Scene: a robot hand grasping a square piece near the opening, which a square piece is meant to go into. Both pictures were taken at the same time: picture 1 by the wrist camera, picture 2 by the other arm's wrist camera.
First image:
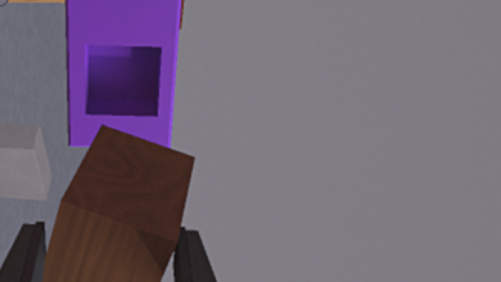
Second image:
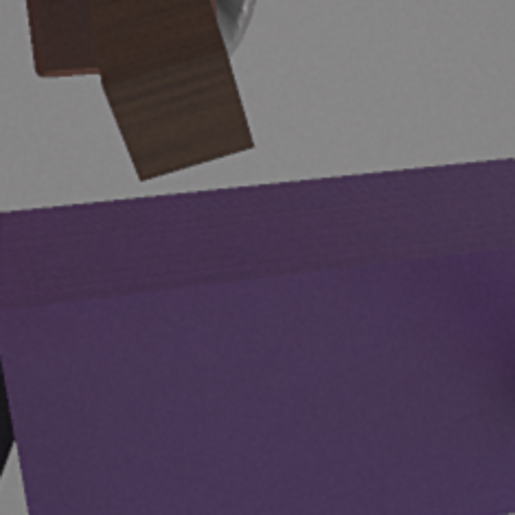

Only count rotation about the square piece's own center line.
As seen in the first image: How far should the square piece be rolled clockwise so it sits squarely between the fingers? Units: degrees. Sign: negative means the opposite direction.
-14

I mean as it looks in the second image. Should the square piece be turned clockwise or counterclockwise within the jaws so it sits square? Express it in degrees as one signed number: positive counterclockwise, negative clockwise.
-14
